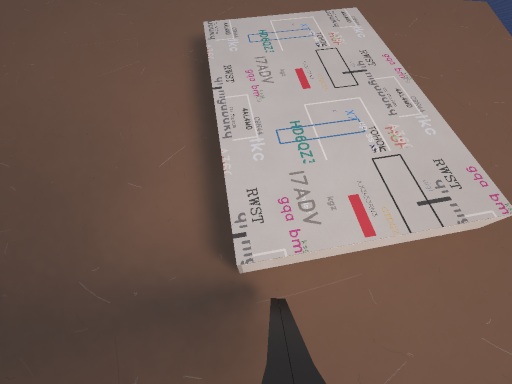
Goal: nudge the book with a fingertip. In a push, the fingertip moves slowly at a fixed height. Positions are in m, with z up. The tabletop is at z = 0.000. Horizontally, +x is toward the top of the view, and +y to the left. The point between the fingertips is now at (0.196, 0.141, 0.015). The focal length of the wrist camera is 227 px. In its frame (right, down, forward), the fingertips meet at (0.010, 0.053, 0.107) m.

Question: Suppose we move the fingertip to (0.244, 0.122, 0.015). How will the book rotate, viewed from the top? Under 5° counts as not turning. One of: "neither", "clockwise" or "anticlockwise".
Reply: neither
